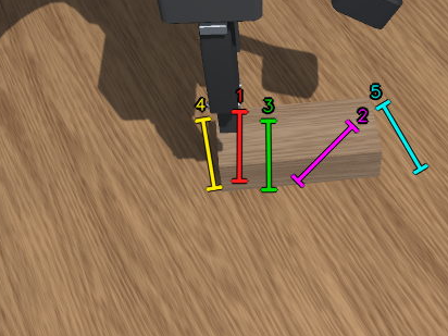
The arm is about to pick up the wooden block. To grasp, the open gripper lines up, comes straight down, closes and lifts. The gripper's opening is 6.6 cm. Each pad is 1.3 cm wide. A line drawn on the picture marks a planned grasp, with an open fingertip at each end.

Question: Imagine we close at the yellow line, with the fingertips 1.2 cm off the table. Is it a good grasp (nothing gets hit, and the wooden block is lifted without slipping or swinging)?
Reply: No
